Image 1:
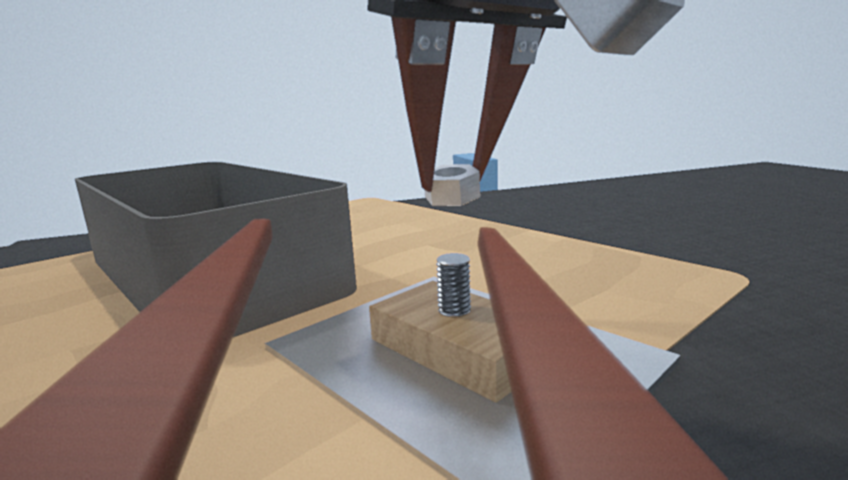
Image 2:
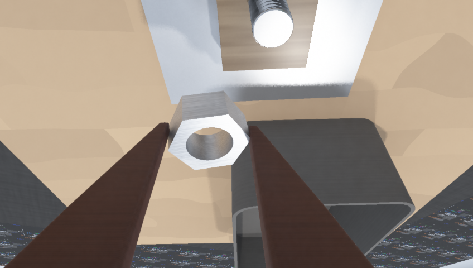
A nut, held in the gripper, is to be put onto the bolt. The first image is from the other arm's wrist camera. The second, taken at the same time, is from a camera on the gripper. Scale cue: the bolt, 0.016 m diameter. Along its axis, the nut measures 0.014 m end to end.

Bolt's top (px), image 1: (453, 257)
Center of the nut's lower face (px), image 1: (452, 197)
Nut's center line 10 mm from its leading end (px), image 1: (450, 178)
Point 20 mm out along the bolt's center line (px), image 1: (451, 215)
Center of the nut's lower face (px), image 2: (207, 119)
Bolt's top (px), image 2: (273, 29)
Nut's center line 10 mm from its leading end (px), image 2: (209, 137)
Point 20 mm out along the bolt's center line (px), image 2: (280, 60)
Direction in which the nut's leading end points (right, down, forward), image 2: [-0.15, -0.69, 0.70]
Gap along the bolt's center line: 21.2 mm
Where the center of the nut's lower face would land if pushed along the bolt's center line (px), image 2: (209, 85)
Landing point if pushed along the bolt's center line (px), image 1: (453, 236)
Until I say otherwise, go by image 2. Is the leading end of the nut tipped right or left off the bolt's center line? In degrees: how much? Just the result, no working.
Left, 8 degrees
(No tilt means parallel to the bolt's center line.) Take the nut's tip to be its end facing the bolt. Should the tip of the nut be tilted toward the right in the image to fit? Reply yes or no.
yes
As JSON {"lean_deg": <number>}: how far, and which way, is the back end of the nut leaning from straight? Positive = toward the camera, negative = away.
{"lean_deg": 4}
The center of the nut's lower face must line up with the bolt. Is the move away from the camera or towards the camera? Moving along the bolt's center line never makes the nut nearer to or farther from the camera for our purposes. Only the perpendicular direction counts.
Towards
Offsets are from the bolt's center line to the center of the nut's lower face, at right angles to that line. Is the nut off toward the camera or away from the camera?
away from the camera
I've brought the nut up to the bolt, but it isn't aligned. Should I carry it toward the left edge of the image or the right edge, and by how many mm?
The right edge, 26.8 mm
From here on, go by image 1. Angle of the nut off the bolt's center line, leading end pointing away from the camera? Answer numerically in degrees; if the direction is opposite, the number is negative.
8
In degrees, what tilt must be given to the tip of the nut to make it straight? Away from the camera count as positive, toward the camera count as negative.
-8°
